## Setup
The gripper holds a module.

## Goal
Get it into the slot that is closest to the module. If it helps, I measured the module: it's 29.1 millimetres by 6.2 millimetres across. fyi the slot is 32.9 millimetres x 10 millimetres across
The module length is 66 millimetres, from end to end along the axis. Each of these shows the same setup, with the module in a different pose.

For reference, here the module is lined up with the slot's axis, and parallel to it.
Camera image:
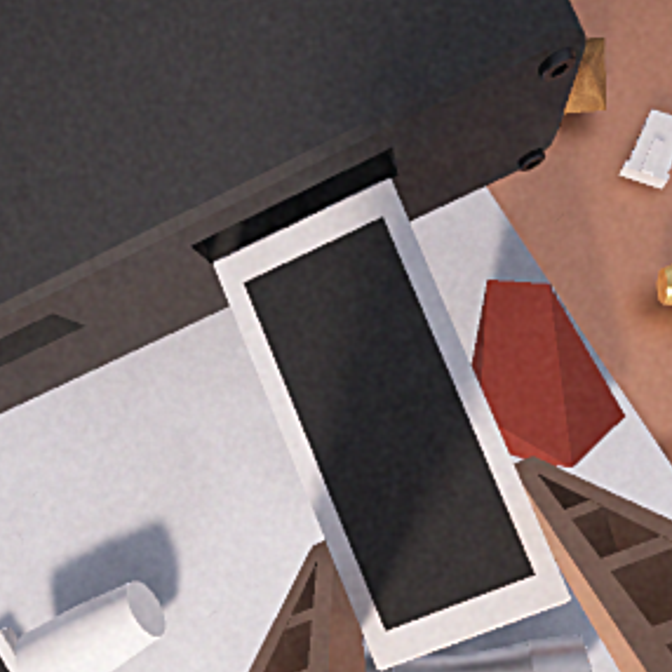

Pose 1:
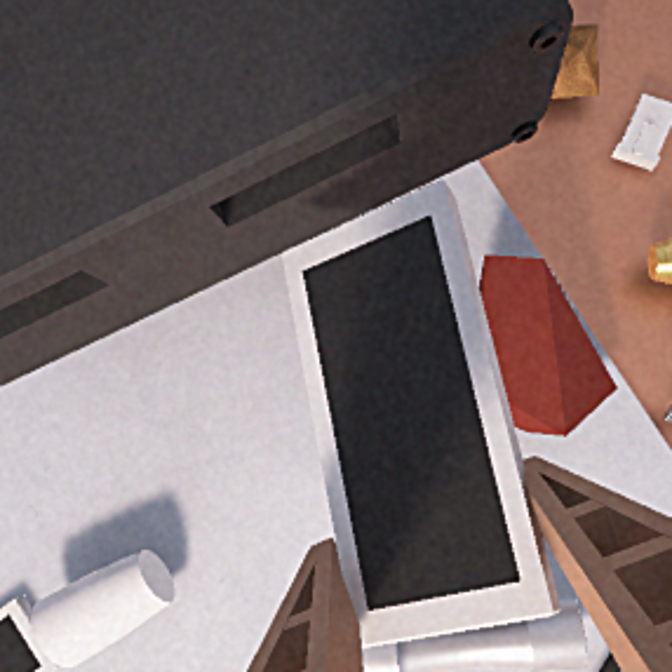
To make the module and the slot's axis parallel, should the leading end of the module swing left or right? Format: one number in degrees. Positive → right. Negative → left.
-10
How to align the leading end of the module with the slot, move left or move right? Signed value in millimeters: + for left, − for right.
+6
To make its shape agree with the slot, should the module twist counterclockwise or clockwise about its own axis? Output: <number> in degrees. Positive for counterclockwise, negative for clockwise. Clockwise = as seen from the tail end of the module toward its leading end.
-15
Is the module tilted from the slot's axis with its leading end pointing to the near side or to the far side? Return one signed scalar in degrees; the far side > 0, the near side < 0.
+11
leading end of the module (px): (365, 224)
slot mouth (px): (306, 174)
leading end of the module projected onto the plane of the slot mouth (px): (338, 159)

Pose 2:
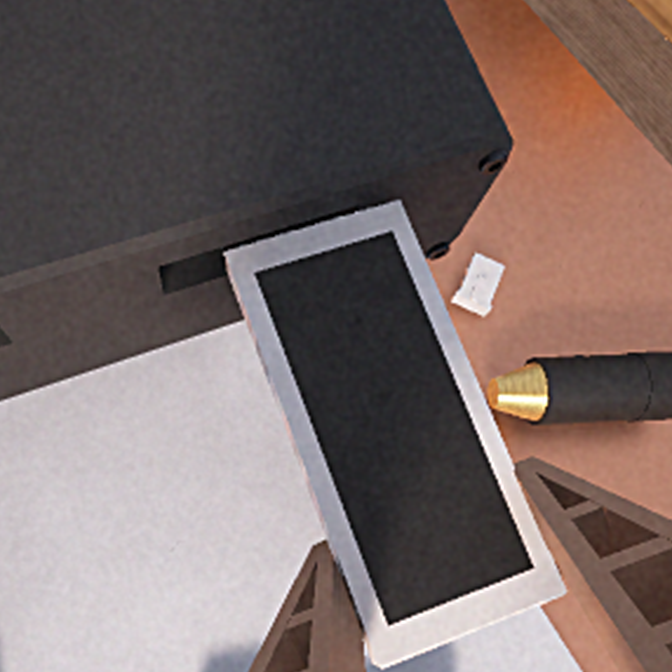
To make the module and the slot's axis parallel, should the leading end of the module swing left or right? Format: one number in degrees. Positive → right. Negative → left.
-2
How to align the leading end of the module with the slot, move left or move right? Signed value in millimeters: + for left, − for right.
+9
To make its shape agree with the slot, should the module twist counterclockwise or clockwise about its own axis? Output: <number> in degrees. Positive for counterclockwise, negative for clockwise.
-4
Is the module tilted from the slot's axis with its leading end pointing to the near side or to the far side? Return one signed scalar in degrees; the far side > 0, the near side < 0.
+3
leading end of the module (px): (312, 233)
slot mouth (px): (259, 250)
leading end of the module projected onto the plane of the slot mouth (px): (310, 229)
